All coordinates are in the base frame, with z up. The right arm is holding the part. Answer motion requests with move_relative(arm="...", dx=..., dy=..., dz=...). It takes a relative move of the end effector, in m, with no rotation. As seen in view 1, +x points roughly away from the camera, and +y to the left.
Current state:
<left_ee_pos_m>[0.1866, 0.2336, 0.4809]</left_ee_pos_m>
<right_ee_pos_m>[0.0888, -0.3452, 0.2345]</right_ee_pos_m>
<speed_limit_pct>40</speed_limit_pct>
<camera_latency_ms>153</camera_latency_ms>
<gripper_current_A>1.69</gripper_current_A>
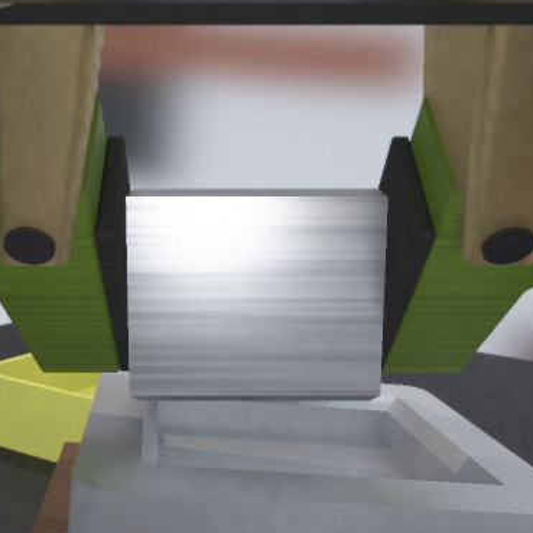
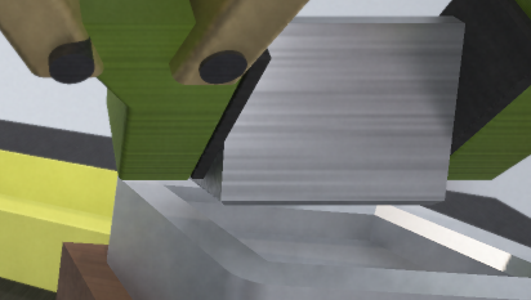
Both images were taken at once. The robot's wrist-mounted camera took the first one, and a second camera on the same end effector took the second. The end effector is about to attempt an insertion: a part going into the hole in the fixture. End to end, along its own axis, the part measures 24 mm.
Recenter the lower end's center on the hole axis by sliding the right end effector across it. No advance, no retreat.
move_relative(arm="right", dx=-0.0017, dy=-0.0066, dz=0.0000)
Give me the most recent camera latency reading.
153 ms
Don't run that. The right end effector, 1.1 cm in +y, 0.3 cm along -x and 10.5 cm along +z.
move_relative(arm="right", dx=-0.0030, dy=0.0110, dz=0.1050)
